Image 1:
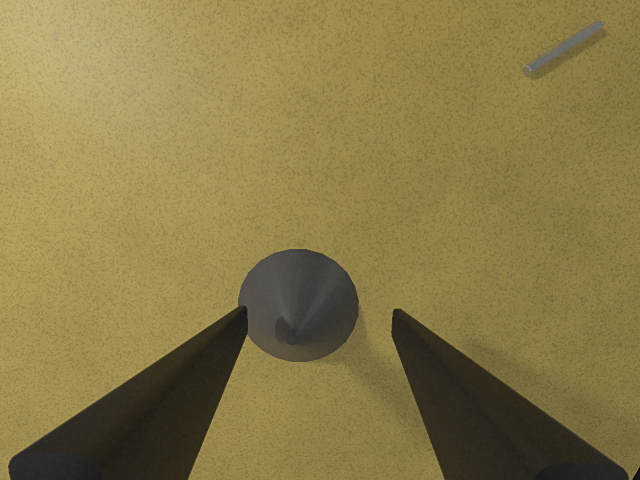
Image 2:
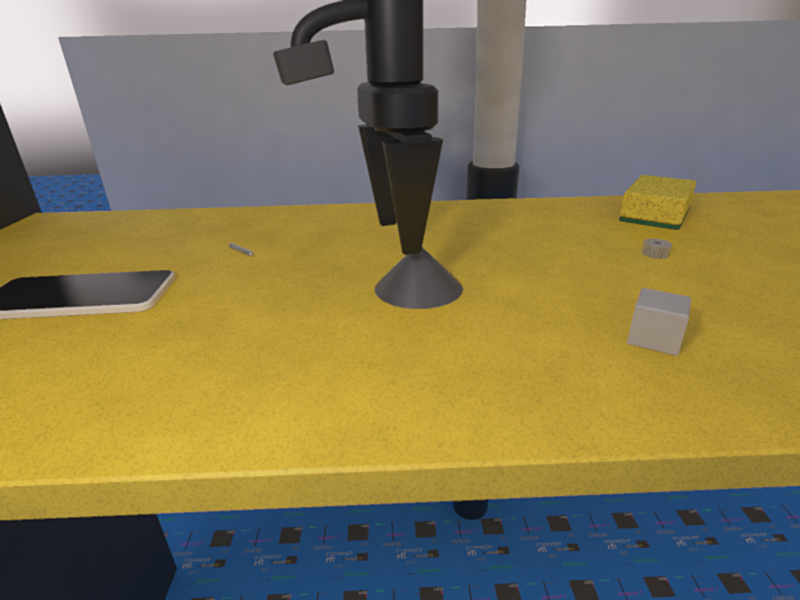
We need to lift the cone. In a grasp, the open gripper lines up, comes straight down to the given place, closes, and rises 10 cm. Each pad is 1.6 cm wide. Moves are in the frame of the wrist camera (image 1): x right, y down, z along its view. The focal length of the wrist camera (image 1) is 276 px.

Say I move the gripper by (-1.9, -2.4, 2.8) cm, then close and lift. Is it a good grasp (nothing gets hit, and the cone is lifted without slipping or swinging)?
No.
